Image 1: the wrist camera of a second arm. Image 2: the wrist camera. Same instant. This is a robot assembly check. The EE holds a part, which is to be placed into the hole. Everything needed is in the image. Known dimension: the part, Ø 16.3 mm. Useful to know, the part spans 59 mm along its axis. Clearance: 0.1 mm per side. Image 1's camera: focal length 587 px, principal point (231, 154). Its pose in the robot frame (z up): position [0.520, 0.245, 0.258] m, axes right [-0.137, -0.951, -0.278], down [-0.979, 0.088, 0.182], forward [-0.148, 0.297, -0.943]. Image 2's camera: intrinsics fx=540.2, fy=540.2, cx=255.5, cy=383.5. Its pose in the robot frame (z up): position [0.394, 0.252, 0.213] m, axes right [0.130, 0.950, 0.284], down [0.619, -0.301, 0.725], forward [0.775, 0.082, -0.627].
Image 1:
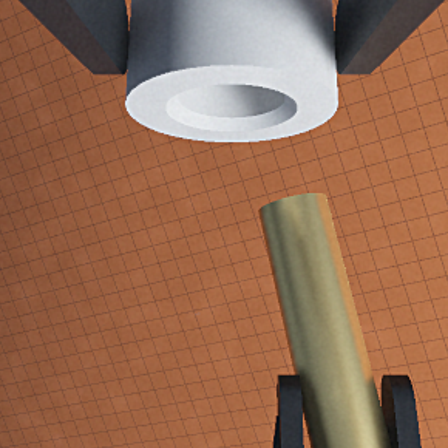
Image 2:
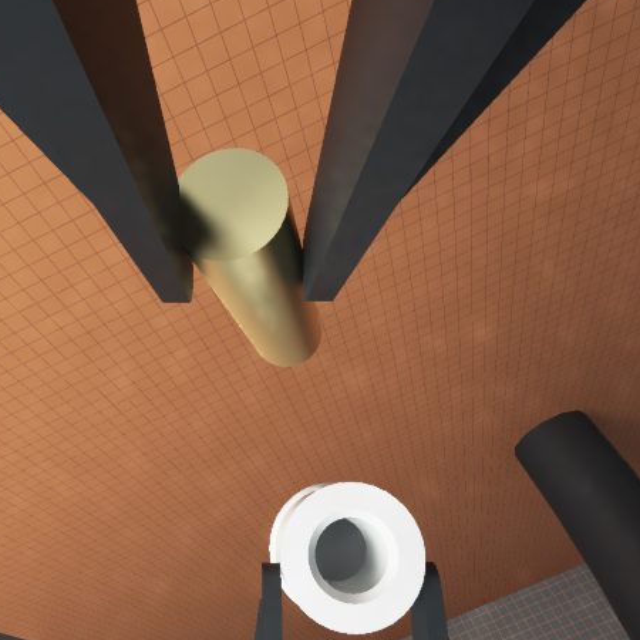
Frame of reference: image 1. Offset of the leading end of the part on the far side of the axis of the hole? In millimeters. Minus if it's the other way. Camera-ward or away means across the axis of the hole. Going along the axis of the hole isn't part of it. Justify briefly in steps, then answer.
Tip at (292, 203), hole at (231, 110)
Gap along the axis ≈ 4.1 mm
Pushed straight in, it lands at (291, 186)
Its miss has a component of 73.9 px to the far side
Scale that way ≈ 1.44 px/mm
Offset = 73.9 / 1.44 = 51.3 mm
Final answer: 51.3
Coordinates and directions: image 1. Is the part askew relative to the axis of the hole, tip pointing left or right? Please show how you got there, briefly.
Tip at (292, 203)
50 mm back along its center line: (347, 432)
If it were straight, that would be at (298, 437)
The difference has a component of 48.4 px right
At about 4.8 px/mm, that's 48.4 / 4.8 = 10.1 mm
Its back end leans asin(10.1 / 50) = 12° that way, so its tip points left
Final answer: left
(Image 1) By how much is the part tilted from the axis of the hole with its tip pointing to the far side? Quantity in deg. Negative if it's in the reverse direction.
1
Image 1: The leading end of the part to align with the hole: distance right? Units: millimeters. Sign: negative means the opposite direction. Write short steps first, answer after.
Tip at (292, 203), hole at (231, 110)
Gap along the axis ≈ 4.1 mm
Pushed straight in, it lands at (291, 186)
Its miss has a component of 55.8 px right
Scale that way ≈ 5.12 px/mm
Offset = 55.8 / 5.12 = 10.9 mm
Final answer: -10.9
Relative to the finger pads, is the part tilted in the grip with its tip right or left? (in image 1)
left
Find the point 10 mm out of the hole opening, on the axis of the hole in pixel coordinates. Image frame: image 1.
(231, 173)
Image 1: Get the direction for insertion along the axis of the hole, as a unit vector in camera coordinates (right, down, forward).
[0.00, -0.96, 0.28]
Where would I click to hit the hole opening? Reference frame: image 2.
(353, 555)
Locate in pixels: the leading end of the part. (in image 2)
(287, 333)
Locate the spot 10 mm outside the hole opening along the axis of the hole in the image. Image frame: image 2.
(362, 559)
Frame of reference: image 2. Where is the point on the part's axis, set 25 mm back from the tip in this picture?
(269, 295)
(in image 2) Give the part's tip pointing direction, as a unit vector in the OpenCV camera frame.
[0.19, 0.20, 0.96]
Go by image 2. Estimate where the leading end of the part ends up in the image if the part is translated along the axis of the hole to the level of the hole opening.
(286, 338)
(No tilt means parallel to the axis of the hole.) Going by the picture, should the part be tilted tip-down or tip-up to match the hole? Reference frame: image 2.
tip-down
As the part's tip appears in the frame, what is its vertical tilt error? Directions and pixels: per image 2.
Tip tilted up
